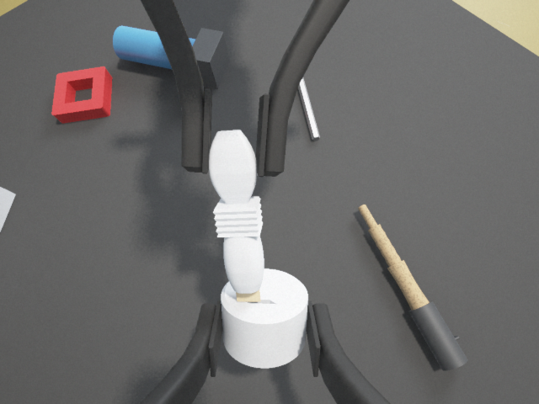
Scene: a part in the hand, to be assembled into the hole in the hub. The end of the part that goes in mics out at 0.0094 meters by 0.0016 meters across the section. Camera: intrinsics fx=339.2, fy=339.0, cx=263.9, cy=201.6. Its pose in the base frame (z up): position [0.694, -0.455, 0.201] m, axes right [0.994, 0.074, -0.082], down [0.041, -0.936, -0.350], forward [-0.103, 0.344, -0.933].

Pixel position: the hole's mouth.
(261, 301)
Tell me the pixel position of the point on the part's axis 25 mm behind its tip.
(242, 243)
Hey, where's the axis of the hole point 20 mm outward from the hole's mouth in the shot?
(261, 256)
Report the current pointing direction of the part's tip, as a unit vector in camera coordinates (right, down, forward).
[0.08, 0.93, 0.36]
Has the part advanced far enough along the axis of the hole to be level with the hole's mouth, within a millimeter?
Yes
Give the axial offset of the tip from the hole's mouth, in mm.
1 mm
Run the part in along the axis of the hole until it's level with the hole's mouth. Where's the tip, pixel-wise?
(249, 302)
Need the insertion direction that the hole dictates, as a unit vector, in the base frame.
[0.00, -0.75, -0.67]
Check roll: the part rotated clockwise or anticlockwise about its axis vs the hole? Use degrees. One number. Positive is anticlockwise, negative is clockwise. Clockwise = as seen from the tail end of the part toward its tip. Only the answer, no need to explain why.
-3
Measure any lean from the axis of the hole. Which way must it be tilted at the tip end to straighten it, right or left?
left
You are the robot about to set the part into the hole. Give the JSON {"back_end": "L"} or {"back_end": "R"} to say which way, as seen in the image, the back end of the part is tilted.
{"back_end": "L"}
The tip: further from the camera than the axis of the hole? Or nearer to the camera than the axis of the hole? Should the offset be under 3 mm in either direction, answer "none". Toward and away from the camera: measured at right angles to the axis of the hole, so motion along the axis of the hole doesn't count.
none
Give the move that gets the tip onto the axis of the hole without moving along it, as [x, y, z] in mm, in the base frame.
[4.7, 0.8, -0.9]
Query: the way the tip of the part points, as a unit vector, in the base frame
[0.08, -0.74, -0.67]
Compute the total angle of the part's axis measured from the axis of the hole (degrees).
5 deg
